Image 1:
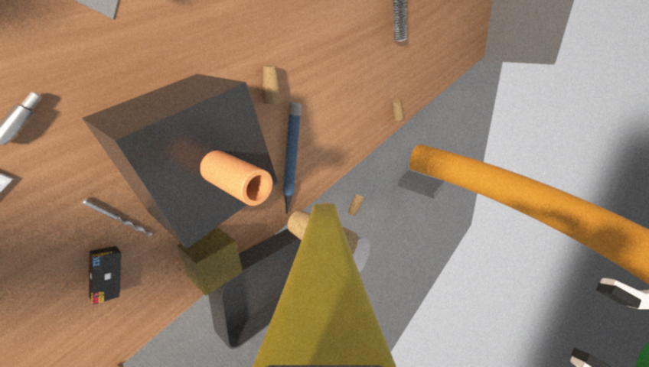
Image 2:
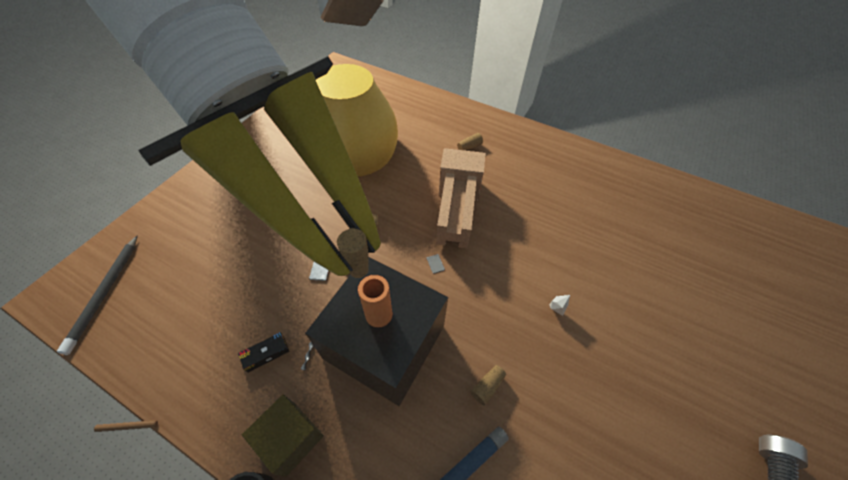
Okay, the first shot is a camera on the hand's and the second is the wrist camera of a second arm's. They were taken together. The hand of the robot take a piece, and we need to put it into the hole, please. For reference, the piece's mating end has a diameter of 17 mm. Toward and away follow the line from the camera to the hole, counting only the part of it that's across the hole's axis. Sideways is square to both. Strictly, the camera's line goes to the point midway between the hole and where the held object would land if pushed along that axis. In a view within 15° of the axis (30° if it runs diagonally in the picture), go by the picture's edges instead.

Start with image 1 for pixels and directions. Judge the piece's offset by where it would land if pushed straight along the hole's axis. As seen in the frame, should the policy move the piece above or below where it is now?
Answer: Above

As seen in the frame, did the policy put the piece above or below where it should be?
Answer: Below

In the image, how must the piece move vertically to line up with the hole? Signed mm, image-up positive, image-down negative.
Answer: +6.4 mm

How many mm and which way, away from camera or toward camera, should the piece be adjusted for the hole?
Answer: 4.1 mm toward the camera.
